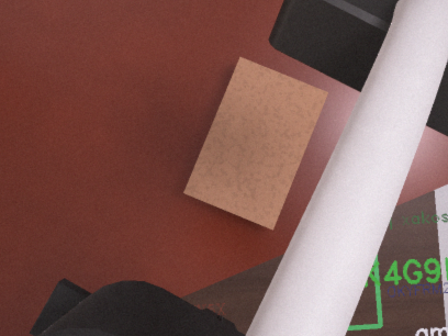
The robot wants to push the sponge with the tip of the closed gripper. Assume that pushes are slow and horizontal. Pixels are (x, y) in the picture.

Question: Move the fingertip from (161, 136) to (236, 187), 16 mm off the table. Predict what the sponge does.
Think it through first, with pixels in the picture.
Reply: In the picture, it goes mostly right.
The center of mass is at (256, 143).
The push's line passes below the center of mass.
Pushing right, below the center of mass, turns it counterclockwise.
Answer: It slides, and turns counterclockwise by about 35° (seen from above).
